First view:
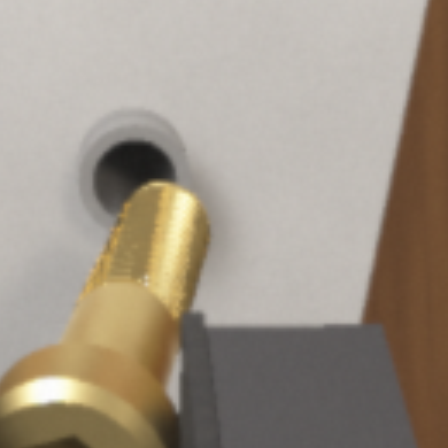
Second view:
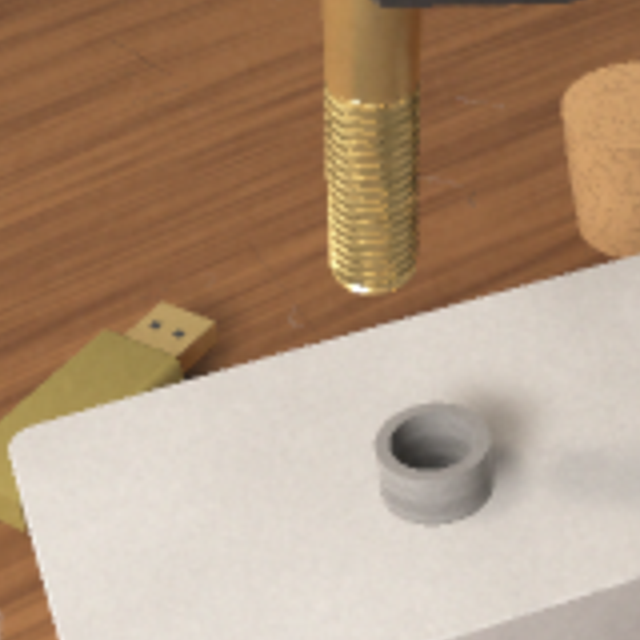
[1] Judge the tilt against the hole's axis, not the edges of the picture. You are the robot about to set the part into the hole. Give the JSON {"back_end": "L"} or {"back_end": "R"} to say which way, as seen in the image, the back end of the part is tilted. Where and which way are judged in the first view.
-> {"back_end": "L"}
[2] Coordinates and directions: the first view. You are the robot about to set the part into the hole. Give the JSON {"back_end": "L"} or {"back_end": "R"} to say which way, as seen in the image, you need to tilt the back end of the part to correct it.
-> {"back_end": "R"}
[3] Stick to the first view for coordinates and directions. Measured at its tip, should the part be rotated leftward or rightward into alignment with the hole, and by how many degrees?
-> Leftward, 11°
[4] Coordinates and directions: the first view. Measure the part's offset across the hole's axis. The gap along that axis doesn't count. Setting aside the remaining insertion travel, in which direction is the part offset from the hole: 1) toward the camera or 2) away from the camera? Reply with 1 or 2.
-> 1
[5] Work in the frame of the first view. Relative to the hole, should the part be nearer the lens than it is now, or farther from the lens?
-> Farther
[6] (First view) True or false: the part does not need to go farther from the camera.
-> False
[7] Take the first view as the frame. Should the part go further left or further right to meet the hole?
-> left
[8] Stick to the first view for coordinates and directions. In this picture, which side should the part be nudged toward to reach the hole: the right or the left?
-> It should be nudged toward the left.
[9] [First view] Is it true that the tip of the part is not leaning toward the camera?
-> Yes
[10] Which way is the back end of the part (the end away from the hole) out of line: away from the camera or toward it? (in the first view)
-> Toward it
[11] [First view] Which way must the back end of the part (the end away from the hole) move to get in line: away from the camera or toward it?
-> Away from the camera
